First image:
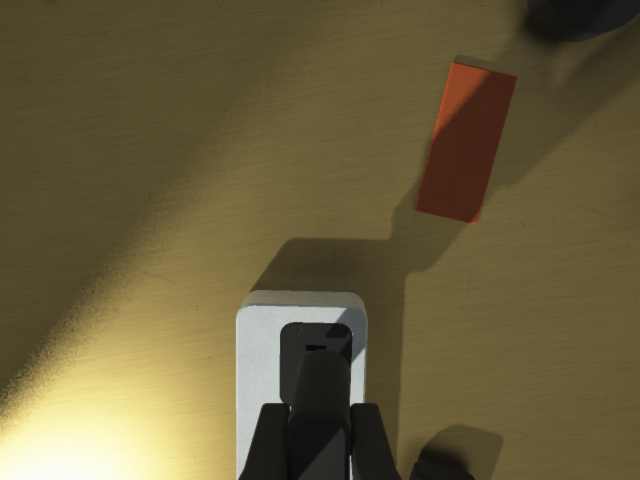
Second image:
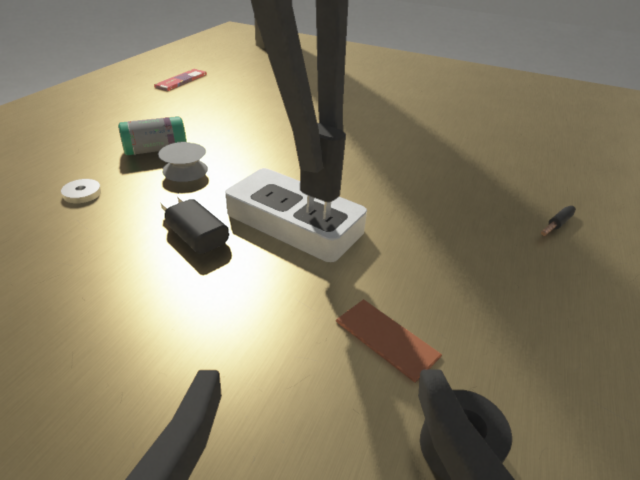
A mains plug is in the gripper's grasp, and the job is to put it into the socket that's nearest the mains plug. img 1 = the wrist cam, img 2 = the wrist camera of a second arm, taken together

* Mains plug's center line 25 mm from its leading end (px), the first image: (322, 402)
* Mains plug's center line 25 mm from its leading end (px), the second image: (320, 179)
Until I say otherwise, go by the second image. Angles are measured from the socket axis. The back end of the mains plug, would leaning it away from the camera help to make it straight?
No
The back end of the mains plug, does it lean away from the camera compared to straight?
Yes
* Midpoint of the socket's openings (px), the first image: (315, 365)
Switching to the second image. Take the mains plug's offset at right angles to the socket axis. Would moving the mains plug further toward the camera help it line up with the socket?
No
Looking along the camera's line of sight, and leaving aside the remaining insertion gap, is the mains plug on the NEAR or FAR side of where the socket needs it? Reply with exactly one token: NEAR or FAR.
NEAR
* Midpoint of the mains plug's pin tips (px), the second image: (318, 214)
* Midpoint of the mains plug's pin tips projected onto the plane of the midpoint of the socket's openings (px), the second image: (318, 218)
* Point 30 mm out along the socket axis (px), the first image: (314, 404)
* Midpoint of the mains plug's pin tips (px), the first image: (325, 368)
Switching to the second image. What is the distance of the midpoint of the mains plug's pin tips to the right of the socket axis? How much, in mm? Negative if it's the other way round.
-1.6
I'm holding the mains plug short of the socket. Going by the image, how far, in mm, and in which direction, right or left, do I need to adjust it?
1.6 mm, right
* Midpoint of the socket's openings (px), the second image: (320, 215)
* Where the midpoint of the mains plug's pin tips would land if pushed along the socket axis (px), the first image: (325, 365)
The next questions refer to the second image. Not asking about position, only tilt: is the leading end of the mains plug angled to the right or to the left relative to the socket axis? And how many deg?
0 degrees
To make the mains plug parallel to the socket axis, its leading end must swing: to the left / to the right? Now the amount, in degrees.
0 degrees
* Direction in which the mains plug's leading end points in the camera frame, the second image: [-0.06, 0.81, 0.59]
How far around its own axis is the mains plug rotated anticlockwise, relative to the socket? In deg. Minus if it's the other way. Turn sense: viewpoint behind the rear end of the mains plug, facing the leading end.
1
